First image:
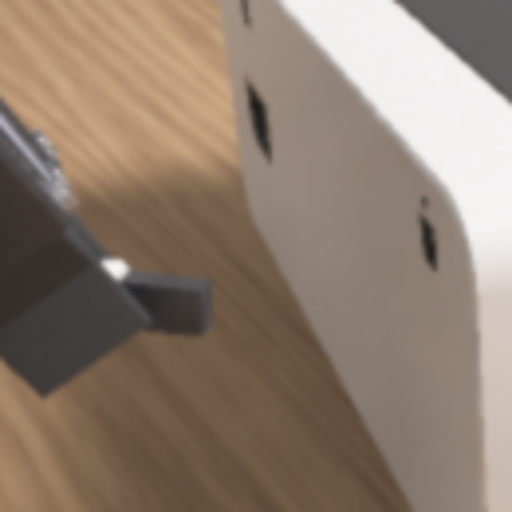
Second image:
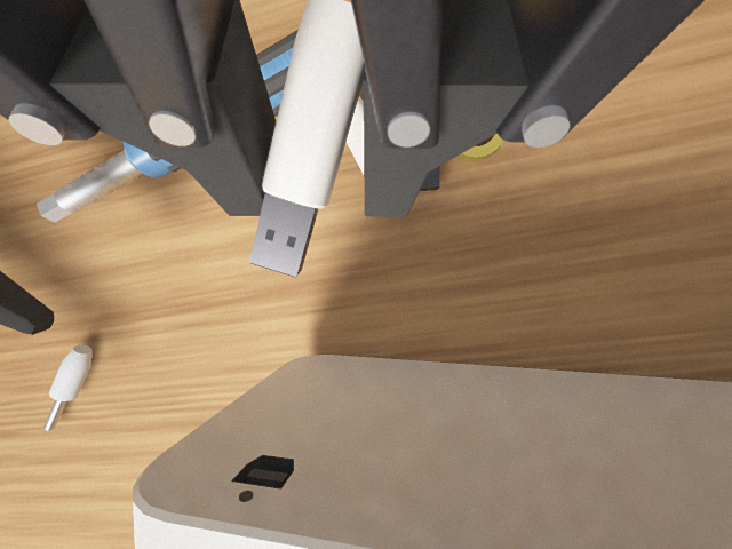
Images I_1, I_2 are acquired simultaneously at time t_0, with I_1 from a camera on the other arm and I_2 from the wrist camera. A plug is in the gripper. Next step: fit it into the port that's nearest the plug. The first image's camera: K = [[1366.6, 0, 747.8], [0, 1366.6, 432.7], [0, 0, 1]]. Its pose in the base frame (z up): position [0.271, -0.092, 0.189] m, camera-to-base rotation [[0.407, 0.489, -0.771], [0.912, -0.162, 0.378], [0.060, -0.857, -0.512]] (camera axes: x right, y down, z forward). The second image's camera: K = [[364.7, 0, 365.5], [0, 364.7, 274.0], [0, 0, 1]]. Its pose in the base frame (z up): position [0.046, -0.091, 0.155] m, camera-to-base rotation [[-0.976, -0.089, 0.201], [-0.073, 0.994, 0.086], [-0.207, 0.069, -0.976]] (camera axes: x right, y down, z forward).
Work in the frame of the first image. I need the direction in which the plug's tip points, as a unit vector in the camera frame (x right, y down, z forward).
[0.97, 0.10, 0.23]
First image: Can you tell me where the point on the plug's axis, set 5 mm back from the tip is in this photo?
x=171, y=305
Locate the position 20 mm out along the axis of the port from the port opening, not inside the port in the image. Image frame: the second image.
x=265, y=351
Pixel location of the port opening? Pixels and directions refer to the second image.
x=267, y=470
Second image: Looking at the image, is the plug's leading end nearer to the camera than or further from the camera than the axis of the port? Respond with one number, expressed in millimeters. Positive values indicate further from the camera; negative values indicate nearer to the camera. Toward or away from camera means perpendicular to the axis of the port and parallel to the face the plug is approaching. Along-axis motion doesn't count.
5
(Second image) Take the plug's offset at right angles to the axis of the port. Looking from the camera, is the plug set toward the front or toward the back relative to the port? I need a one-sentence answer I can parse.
It is set toward the back.
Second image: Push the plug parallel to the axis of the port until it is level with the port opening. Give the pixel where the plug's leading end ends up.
x=280, y=452
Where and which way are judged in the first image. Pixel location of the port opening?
x=428, y=243
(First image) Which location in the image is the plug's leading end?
x=207, y=309
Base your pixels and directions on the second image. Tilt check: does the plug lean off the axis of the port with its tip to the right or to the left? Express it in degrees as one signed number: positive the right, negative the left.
-14
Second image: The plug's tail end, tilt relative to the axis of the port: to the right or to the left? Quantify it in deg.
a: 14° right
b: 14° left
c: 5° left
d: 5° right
a
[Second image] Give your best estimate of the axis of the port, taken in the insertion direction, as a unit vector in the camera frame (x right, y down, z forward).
[-0.01, 1.00, 0.07]
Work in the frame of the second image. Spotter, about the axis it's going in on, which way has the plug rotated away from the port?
Counterclockwise
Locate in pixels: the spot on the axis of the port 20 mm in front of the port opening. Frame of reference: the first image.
x=298, y=261
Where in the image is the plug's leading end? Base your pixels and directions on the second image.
x=278, y=265
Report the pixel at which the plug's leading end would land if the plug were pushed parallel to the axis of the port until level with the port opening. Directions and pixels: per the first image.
x=431, y=276
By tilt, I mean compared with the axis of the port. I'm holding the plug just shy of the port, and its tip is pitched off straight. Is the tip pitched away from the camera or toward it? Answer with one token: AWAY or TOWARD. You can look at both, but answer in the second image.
AWAY
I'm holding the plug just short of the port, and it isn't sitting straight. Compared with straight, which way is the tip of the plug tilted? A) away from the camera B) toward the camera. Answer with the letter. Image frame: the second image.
A
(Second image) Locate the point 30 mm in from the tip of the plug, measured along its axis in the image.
x=325, y=82
